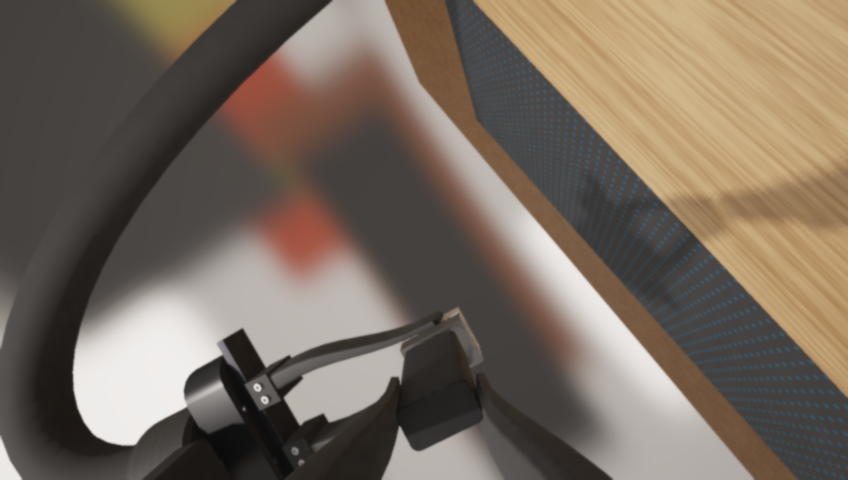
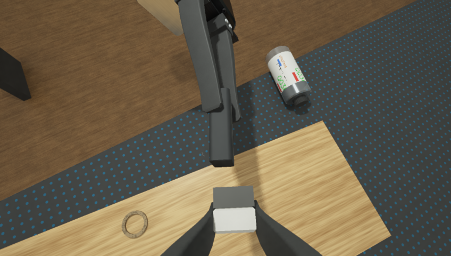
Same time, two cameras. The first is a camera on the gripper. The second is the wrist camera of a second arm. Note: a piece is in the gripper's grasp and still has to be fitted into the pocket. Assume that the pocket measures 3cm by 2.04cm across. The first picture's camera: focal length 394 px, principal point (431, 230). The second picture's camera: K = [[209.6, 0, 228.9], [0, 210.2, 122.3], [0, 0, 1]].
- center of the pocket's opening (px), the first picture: (441, 355)
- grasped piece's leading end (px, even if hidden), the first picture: (435, 355)
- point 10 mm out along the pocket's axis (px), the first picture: (441, 364)
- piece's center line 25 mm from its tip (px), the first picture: (437, 379)
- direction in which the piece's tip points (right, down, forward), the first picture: [-0.02, -0.04, 1.00]
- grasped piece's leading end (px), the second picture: (222, 164)
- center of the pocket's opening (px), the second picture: (233, 187)
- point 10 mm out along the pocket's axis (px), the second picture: (232, 171)
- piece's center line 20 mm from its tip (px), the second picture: (221, 135)
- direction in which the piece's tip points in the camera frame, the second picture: [0.04, 0.93, -0.37]
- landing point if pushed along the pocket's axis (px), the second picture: (223, 188)
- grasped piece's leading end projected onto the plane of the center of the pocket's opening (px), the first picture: (435, 343)

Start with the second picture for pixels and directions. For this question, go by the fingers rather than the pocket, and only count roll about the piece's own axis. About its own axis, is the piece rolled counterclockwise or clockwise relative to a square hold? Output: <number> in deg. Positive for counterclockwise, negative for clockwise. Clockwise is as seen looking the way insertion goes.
24

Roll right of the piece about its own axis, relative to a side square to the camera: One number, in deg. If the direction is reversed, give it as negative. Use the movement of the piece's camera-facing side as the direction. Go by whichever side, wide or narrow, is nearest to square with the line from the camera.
-6

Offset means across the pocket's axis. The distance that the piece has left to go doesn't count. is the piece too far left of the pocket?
yes

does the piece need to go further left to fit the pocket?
no

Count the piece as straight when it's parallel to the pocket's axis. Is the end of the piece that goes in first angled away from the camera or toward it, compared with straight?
toward

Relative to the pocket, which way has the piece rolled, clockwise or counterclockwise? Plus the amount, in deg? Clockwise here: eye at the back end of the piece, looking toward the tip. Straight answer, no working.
2° clockwise
